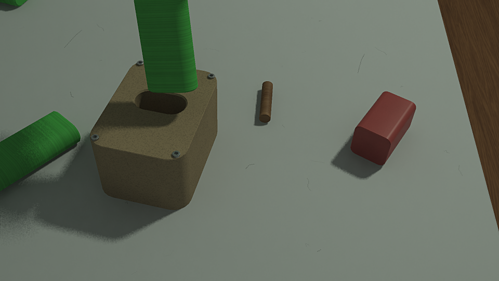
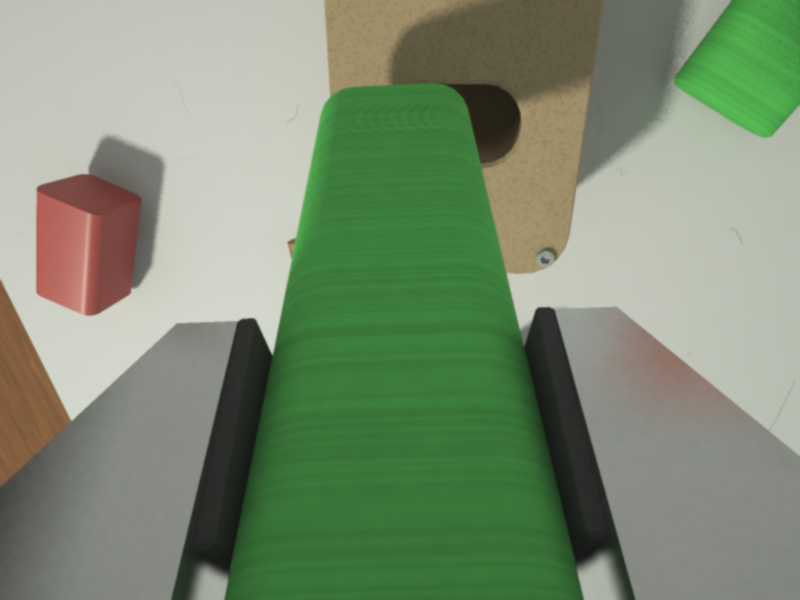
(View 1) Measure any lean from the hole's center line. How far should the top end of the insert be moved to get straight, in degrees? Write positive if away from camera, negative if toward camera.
-24°

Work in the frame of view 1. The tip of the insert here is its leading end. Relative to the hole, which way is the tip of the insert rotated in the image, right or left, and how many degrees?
Right, 3 degrees

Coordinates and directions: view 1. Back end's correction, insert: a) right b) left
a

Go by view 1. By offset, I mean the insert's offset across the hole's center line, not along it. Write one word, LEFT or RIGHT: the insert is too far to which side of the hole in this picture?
RIGHT

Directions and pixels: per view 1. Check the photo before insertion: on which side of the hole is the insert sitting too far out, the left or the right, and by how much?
The right, 9.0 mm

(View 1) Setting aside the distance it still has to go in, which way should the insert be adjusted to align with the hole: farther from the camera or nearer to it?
Farther

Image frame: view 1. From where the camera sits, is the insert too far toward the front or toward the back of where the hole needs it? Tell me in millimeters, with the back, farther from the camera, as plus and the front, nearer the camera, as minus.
-6.7 mm

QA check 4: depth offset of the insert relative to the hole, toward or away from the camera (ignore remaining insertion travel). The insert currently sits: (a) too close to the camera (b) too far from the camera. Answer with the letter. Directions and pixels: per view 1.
a
